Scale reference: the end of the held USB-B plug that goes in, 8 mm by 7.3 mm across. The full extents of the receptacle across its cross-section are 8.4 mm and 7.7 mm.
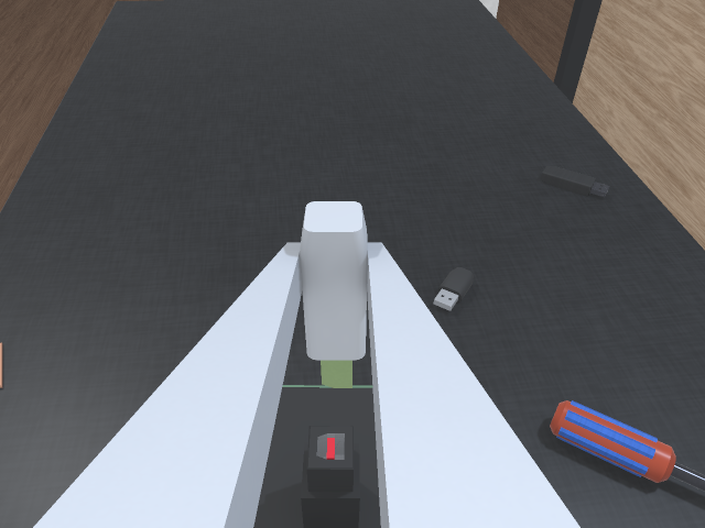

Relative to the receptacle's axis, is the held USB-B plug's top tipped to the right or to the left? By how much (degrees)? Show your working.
Tip at (337, 375)
30 mm back along its center line: (335, 281)
If it were straight, that would be at (337, 285)
The difference has a component of 2.2 px to the left
At about 4.84 px/mm, that's 2.2 / 4.84 = 0.5 mm
Its top leans asin(0.5 / 30) = 1° that way, so its tip points to the right
Answer: Left, 1°
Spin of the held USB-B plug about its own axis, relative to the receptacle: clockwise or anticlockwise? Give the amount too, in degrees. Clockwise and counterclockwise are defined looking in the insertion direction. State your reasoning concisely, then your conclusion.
Across its tip, its midline runs from (322, 375) to (352, 375)
Matched to the receptacle, that would run from (322, 375) to (352, 375)
So it's rolled about 0°
Answer: 0°
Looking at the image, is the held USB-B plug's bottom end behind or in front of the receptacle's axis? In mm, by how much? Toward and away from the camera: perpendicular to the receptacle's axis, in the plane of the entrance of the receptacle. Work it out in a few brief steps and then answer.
Tip at (337, 375), receptacle at (330, 446)
Gap along the axis ≈ 35.4 mm
Pushed straight in, it lands at (337, 453)
Its miss has a component of 7.3 px toward the viewer
Scale that way ≈ 3.2 px/mm
Offset = 7.3 / 3.2 = 2.3 mm
Answer: In front, 2.3 mm
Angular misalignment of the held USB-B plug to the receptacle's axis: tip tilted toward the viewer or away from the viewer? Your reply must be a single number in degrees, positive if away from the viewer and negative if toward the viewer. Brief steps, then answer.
If it were straight, the held USB-B plug would be seen about 37° from end-on
It's seen about 40° from end-on
Its top leans 40 - 37 = 3° away from the viewer, so its tip points toward the viewer
Answer: -3
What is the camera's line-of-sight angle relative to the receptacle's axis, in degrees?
31°
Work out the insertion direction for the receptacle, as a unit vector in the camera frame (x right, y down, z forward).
[-0.02, 0.75, 0.66]
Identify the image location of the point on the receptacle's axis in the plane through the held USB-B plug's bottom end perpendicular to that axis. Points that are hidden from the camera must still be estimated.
(329, 368)
